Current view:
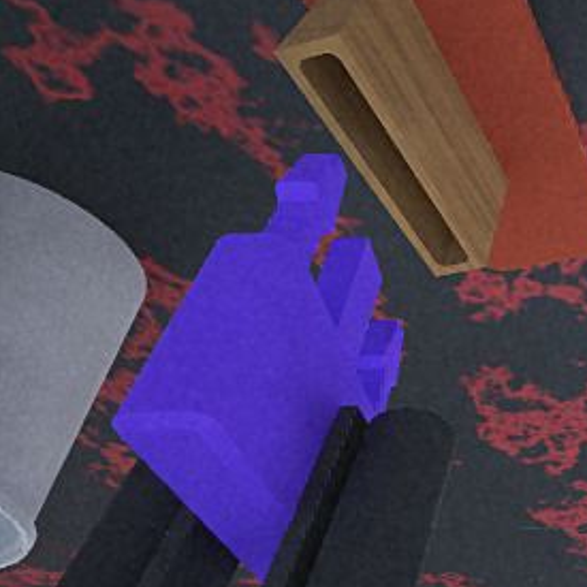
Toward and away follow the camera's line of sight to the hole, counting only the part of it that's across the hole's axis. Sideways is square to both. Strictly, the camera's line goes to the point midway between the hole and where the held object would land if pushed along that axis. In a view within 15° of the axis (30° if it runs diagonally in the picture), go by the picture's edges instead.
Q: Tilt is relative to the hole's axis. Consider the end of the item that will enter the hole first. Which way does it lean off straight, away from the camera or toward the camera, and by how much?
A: Away from the camera, 5°
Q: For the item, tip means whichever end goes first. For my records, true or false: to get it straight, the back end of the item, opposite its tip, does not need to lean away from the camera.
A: False
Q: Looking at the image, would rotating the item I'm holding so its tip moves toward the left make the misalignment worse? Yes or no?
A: Yes
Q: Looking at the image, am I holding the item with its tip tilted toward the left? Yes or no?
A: Yes
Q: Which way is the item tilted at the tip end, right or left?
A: Left
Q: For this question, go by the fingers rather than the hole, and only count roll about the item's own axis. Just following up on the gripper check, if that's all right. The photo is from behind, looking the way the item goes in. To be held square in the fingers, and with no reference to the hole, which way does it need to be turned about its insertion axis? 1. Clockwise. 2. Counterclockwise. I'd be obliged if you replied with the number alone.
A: 2
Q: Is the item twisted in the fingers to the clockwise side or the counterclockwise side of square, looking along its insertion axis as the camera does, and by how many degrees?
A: the clockwise side, 3 degrees
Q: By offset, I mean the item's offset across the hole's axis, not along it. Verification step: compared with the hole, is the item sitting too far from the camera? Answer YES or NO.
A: YES
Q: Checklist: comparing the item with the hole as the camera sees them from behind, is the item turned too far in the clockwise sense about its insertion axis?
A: Yes
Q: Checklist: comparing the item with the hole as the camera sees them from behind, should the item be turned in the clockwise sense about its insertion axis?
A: No
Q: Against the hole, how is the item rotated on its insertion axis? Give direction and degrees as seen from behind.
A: Clockwise 17°
